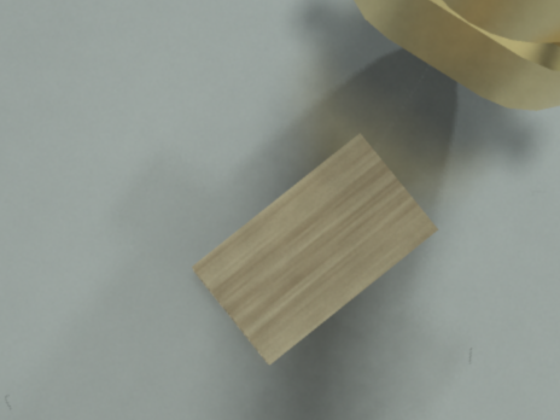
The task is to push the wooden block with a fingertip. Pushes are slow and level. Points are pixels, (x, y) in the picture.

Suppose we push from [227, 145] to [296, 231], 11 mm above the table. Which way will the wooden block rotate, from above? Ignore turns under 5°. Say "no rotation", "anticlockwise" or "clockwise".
no rotation
